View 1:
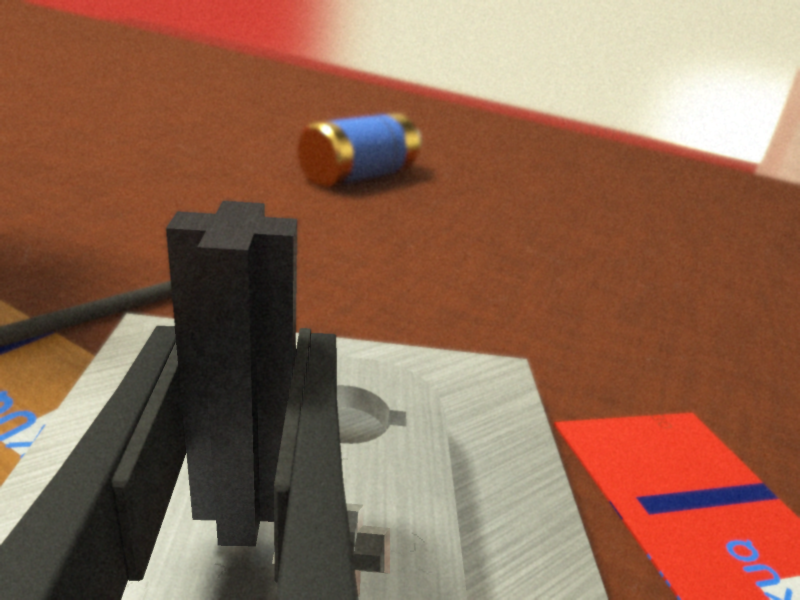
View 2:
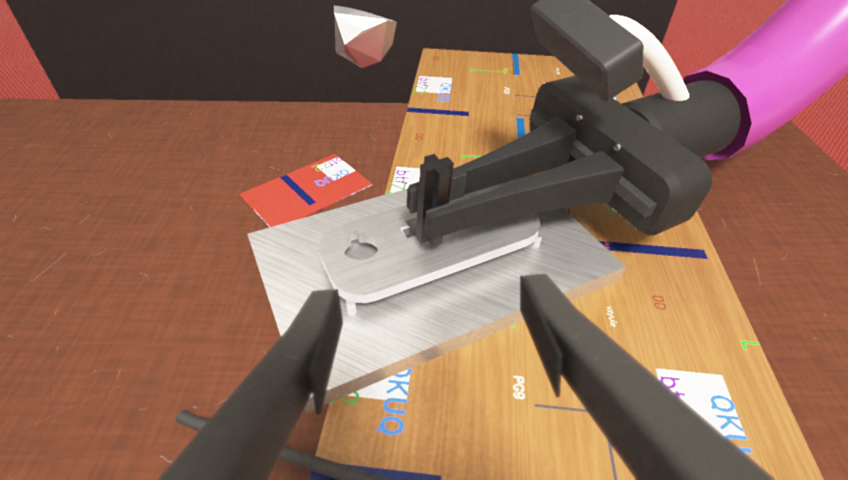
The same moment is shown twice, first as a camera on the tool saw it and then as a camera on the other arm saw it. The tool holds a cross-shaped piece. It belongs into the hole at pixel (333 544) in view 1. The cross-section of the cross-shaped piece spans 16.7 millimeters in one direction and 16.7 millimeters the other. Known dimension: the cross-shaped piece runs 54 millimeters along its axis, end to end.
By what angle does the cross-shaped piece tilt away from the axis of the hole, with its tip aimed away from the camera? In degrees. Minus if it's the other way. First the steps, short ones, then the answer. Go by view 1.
If it were straight, the cross-shaped piece would be seen about 44° from end-on
It's seen about 44° from end-on
Its upper end leans 44 - 44 = 0°
=> 0
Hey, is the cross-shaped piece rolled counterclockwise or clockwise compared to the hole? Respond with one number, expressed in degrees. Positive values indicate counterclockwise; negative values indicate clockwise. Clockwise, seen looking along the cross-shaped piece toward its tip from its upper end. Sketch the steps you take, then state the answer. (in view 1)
Across its tip, its midline runs from (196, 506) to (292, 508)
Matched to the hole, that would run from (196, 504) to (292, 509)
So it's rolled about 2° counterclockwise
=> +2
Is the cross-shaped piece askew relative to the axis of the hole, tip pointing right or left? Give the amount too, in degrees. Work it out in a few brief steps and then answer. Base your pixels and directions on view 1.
Tip at (244, 507)
50 mm back along its center line: (235, 248)
If it were straight, that would be at (255, 249)
The difference has a component of 20.4 px left
At about 7.34 px/mm, that's 20.4 / 7.34 = 2.8 mm
Its upper end leans asin(2.8 / 50) = 3° that way, so its tip points right
=> right, 3°
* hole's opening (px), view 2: (418, 228)
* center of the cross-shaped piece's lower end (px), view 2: (430, 236)
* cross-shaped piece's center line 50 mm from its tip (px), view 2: (436, 169)
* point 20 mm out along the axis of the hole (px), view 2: (418, 203)
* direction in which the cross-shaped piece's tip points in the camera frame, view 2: [-0.05, 0.69, 0.73]
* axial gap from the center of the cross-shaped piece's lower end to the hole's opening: 7.4 mm
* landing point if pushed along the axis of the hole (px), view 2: (430, 245)
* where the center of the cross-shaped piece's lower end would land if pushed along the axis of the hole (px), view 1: (243, 536)
